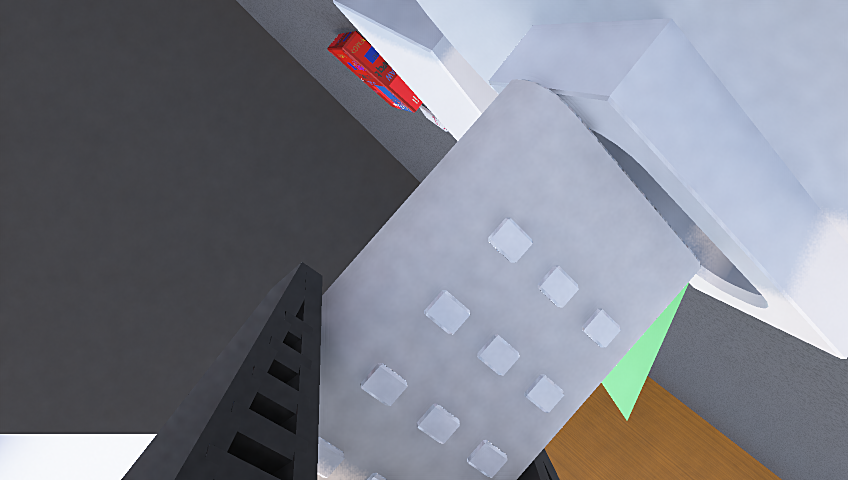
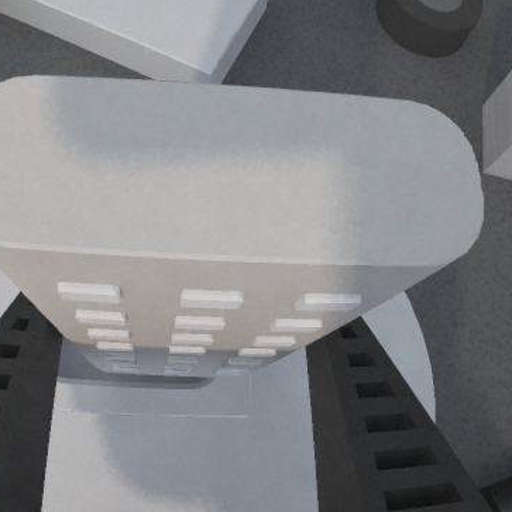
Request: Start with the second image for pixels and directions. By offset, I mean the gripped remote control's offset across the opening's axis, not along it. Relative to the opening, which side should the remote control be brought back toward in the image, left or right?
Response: Left
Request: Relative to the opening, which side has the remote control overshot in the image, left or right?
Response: Right
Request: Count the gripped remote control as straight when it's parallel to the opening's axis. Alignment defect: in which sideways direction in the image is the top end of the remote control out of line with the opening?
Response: Right
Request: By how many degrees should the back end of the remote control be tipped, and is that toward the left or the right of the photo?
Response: 3°, toward the left.
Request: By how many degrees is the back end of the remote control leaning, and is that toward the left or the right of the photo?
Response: 3°, toward the right.
